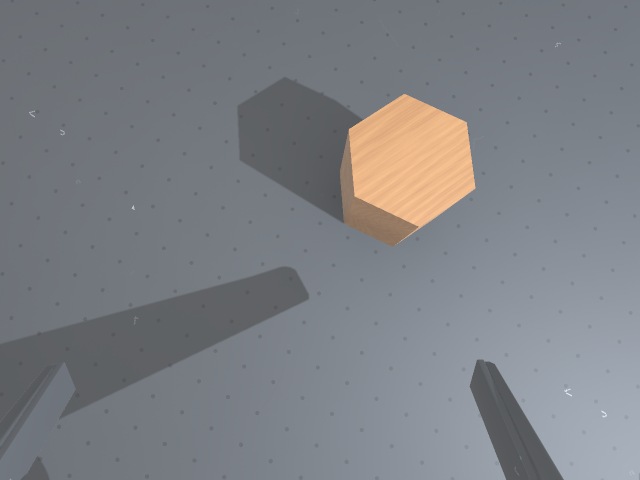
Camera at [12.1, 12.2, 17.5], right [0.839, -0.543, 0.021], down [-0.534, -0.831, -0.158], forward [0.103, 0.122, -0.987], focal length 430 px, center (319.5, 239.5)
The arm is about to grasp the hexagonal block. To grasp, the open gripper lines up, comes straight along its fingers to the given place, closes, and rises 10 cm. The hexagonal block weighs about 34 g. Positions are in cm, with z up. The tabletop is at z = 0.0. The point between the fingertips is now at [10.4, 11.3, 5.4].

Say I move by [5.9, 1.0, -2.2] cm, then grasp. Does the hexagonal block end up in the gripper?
No.

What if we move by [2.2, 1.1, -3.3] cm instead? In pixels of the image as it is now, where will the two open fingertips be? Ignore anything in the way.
[165, 297] and [470, 296]

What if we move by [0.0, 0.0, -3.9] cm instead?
[131, 358] and [432, 356]
